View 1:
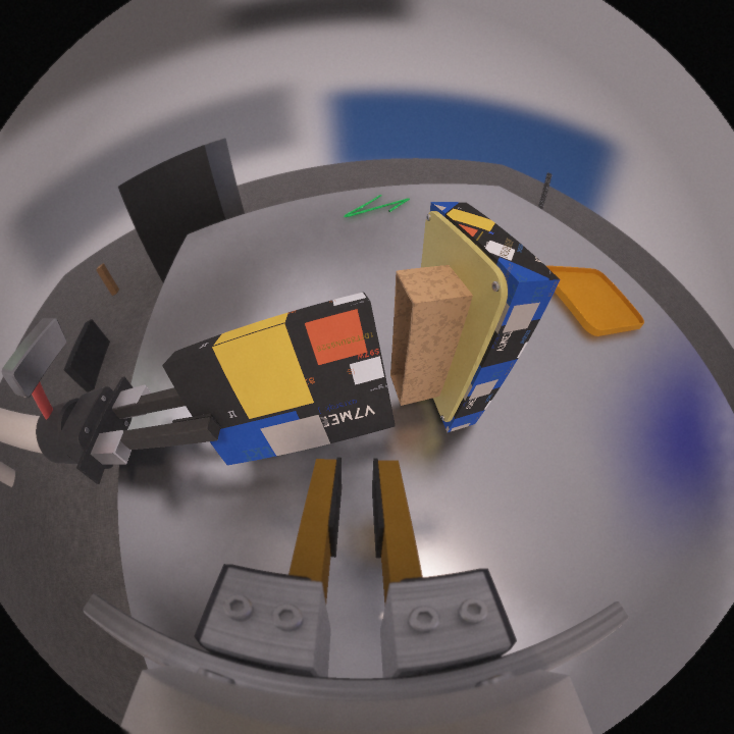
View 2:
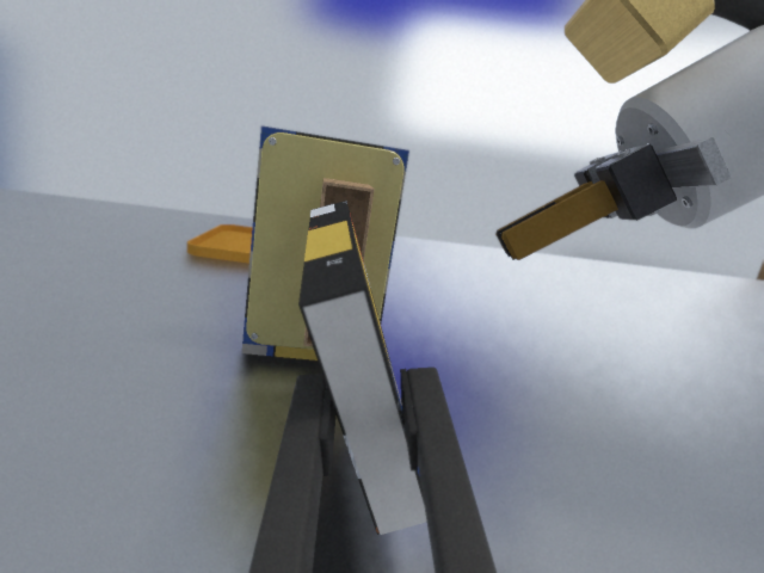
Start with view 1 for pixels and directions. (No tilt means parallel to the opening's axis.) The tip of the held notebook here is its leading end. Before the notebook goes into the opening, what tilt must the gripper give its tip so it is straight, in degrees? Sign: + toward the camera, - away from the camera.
-4°

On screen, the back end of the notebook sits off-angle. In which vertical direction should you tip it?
Up

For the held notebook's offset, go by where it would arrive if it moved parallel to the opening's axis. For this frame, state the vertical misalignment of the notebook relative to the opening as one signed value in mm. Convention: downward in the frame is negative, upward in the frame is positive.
-6.8 mm

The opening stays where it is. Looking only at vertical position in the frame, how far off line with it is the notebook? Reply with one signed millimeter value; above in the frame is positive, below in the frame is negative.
-6.8 mm

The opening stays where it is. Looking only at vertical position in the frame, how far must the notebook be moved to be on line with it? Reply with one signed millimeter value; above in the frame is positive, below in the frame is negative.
+6.8 mm

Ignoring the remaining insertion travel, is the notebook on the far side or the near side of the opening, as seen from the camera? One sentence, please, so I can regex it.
It is on the near side.

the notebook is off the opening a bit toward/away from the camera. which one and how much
toward, 2.5 mm

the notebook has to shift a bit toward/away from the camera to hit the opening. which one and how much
away, 2.5 mm
